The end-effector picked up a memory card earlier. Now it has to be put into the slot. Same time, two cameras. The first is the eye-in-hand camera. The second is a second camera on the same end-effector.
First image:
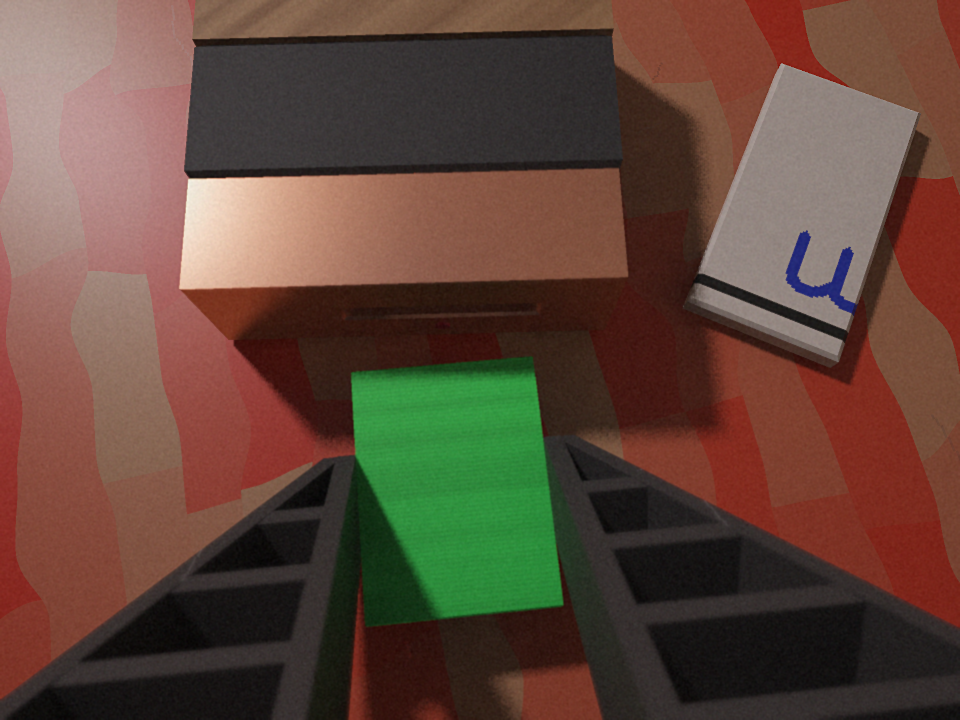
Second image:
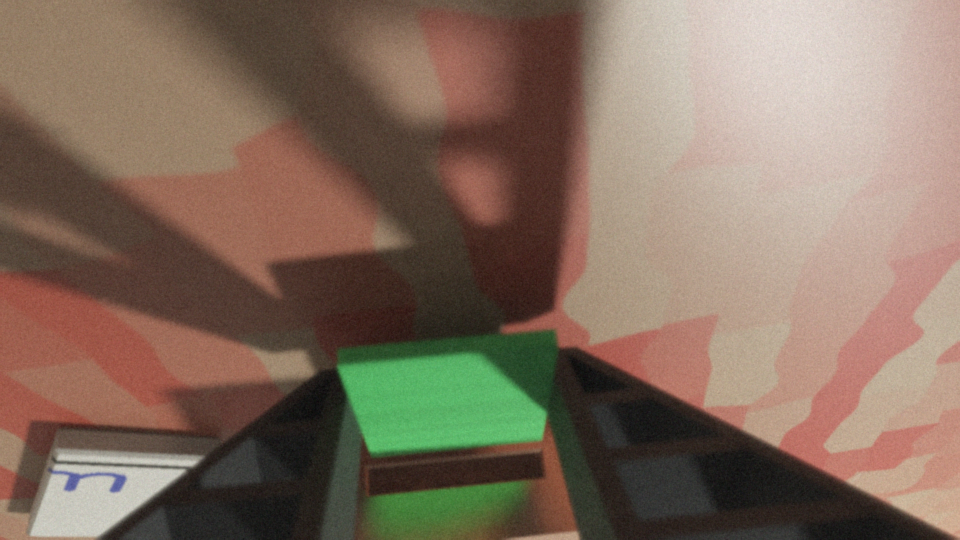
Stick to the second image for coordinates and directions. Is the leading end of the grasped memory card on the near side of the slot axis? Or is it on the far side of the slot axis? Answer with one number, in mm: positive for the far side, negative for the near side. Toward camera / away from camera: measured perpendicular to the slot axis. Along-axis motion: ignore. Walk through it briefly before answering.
The second image: leading end at (456, 442), slot at (456, 472)
The first image: leading end at (442, 365), slot at (441, 311)
Let g be the gap along the axis, d the offset away from the second image's camera, and s the offset to the right in the second image
s ≈ -0.5 mm
In the second image it looks 4.1 mm out along the axis: 0.3 g + 0.95 d + 0.01 s = 4.1
In the first image it looks 7.2 mm out along the axis: 0.94 g + 0.34 d - 0.06 s = 7.2
Solving: g = 6.8 mm, d = 2.2 mm
Answer: 2.2

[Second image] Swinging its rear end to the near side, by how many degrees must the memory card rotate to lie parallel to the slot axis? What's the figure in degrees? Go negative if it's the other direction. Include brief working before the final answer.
Leading end at (456, 442)
30 mm back along its center line: (448, 354)
If it were straight, that would be at (467, 350)
The difference has a component of 5.4 px to the near side
At about 8.19 px/mm, that's 5.4 / 8.19 = 0.7 mm
Its rear end leans asin(0.7 / 30) = 1° that way, so its leading end points to the far side
Answer: -1

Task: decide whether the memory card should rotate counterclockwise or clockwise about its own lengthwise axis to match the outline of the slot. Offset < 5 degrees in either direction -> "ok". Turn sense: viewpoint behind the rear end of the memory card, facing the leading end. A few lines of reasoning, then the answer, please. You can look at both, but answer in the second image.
Across its leading end, its midline runs from (371, 450) to (540, 434)
Matched to the slot, that would run from (371, 452) to (540, 432)
So it's rolled about 1° clockwise
Answer: ok
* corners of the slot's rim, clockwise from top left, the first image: (341, 309), (538, 303), (536, 313), (346, 319)
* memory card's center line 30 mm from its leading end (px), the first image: (463, 599)
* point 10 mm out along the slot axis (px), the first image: (442, 384)
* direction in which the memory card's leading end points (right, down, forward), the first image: [-0.10, -0.95, 0.29]
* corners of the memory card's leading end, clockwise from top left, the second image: (371, 443), (539, 427), (541, 441), (372, 458)
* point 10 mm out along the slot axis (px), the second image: (459, 449)
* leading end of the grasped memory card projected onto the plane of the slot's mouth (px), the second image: (454, 458)
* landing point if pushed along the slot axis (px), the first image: (441, 317)

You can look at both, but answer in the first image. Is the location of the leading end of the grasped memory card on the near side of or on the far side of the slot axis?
far side

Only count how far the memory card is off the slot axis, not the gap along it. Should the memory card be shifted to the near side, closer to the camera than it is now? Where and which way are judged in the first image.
Yes
